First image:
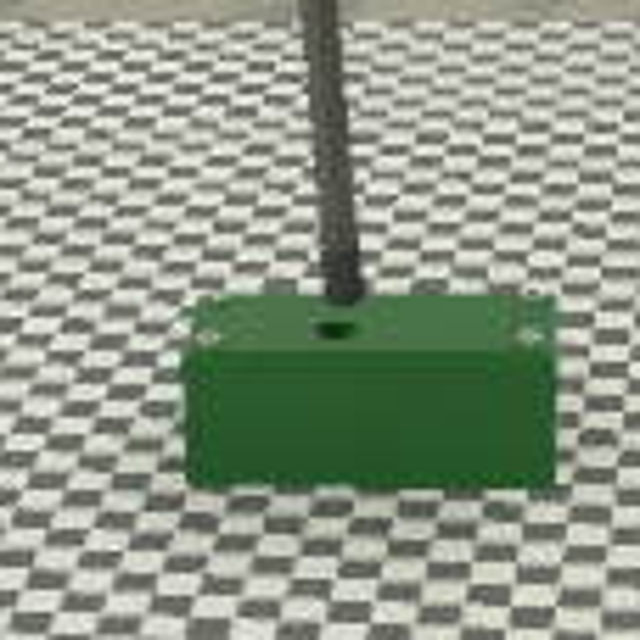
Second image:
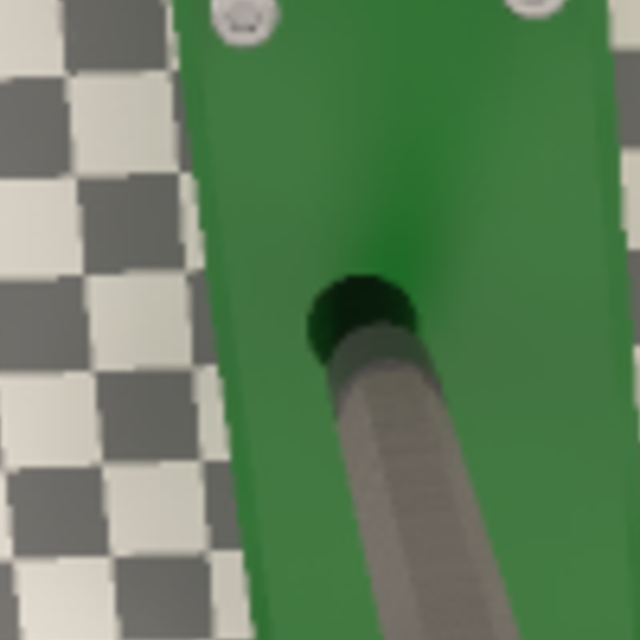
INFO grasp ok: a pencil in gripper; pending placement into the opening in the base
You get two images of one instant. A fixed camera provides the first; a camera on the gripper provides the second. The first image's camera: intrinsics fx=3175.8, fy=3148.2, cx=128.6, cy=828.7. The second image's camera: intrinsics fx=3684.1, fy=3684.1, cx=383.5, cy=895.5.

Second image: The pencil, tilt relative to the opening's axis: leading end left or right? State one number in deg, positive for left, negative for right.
5

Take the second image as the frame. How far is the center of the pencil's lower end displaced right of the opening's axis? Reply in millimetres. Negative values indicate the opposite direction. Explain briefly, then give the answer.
Leading end at x=380, y=373, opening at x=362, y=328
Gap along the axis ≈ 5.8 mm
Pushed straight in, it lands at x=380, y=346
Its miss has a component of 18.2 px right
Scale that way ≈ 13.02 px/mm
Offset = 18.2 / 13.02 = 1.4 mm
=> 1.4

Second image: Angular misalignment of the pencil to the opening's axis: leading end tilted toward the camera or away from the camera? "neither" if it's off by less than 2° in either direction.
away

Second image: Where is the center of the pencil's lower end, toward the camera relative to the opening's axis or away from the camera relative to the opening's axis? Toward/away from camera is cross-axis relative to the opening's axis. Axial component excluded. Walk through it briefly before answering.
The second image: leading end at x=380, y=373, opening at x=362, y=328
The first image: leading end at x=345, y=301, opening at x=337, y=330
Let g be the gap along the axis, d the offset away from the second image's camera, and s the offset to the right in the second image
s ≈ 1.4 mm
In the second image it looks 3.3 mm out along the axis: 0.34 g + 0.94 d - 0.01 s = 3.3
In the first image it looks 5.8 mm out along the axis: 0.91 g - 0.08 d + 0.4 s = 5.8
Solving: g = 5.9 mm, d = 1.4 mm
=> away
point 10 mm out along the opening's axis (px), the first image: x=336, y=284
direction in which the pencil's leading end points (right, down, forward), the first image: [0.11, 0.88, 0.46]
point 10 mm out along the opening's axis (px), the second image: x=361, y=374
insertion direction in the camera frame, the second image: [0.01, -0.48, 0.88]
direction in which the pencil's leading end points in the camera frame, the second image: [-0.08, -0.41, 0.91]
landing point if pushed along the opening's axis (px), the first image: x=345, y=327

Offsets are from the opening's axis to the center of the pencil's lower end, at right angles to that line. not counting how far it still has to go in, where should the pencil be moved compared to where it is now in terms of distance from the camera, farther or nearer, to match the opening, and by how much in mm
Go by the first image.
nearer, 1.1 mm

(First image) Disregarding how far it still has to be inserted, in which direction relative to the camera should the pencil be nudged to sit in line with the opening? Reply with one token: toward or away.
toward
